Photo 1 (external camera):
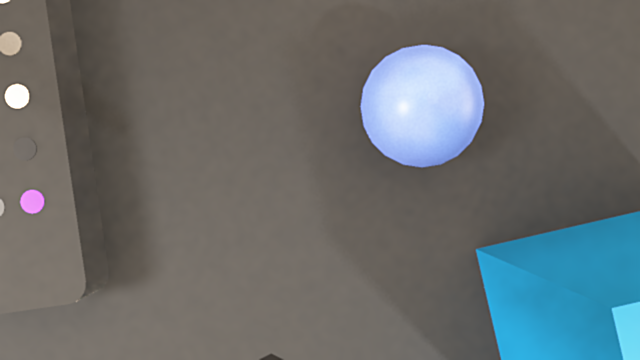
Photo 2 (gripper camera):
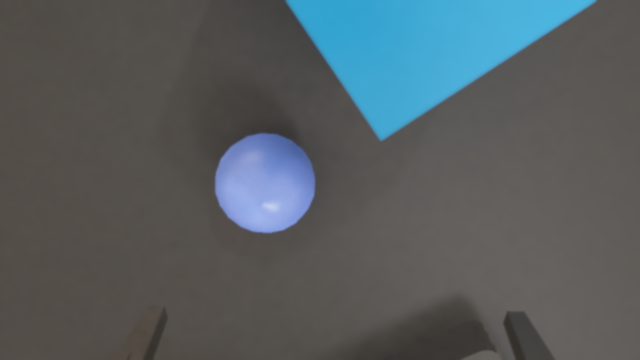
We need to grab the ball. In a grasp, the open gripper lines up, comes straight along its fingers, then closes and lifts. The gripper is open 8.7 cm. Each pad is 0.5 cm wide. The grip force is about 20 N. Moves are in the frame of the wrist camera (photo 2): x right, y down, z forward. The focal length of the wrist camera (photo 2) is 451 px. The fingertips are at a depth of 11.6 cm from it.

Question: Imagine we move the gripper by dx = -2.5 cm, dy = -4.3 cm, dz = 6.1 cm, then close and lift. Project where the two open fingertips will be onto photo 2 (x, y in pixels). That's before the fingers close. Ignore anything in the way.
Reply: [154, 157] and [375, 158]

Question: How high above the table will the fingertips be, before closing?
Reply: 0.5 cm

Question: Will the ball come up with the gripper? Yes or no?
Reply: Yes

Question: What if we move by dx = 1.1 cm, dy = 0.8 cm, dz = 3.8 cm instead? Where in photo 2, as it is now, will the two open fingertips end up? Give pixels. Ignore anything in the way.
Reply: [236, 301] and [492, 305]

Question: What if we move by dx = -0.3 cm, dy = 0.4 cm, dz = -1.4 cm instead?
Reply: [130, 345] and [516, 352]
